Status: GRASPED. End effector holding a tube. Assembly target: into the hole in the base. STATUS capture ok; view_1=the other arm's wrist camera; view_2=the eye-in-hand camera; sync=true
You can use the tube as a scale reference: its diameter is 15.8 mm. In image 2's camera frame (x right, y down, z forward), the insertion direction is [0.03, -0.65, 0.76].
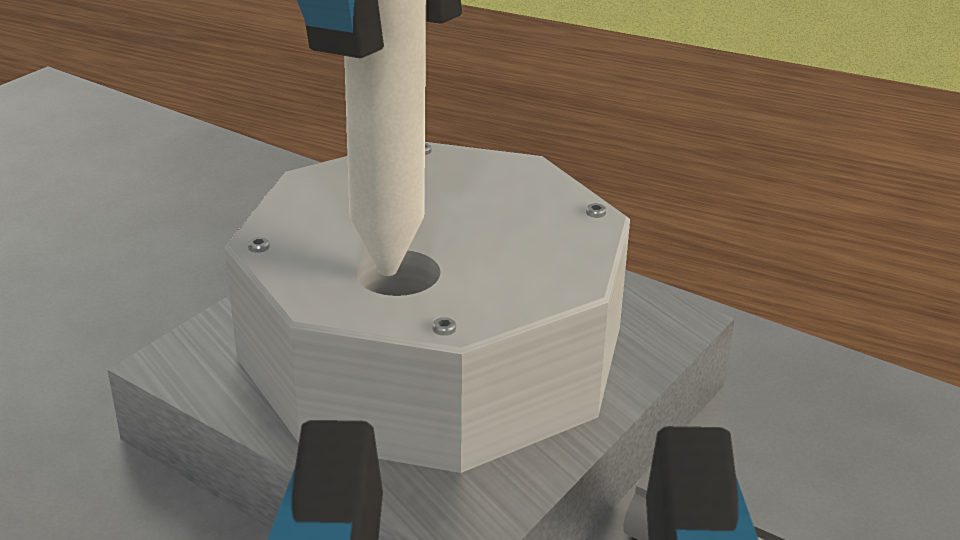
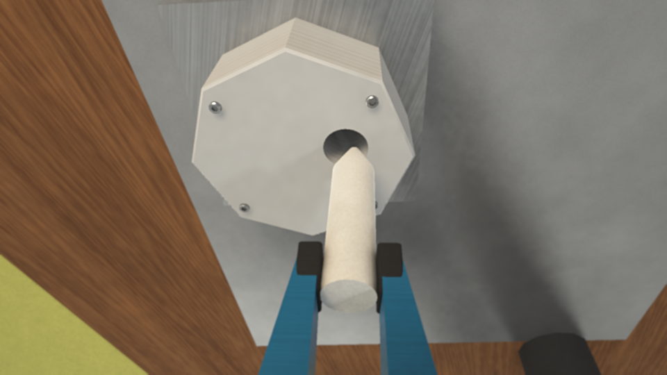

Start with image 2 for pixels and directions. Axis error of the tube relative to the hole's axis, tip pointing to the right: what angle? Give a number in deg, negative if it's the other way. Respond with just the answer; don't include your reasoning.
1
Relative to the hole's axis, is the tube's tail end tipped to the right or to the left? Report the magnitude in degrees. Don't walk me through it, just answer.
1 degree left
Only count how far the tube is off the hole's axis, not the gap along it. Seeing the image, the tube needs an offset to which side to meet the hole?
The left
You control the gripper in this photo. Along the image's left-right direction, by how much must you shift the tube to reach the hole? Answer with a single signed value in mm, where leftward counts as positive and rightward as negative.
+3.5 mm
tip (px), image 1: (387, 271)
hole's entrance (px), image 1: (398, 272)
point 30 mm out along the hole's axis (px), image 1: (395, 150)
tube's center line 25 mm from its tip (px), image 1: (386, 167)
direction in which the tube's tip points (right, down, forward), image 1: [-0.03, 0.85, 0.52]
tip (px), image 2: (354, 151)
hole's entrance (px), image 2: (345, 148)
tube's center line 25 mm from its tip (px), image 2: (352, 191)
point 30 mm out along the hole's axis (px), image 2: (344, 197)
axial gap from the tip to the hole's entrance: 2.1 mm
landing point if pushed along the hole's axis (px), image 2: (354, 148)
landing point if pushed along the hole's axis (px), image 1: (387, 279)
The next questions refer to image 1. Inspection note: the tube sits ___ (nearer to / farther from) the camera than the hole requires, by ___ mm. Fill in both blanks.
Nearer to, 2.7 mm
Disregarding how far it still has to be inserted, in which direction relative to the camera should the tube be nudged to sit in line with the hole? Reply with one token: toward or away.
away
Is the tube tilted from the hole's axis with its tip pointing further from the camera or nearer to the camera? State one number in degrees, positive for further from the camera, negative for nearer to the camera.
-1
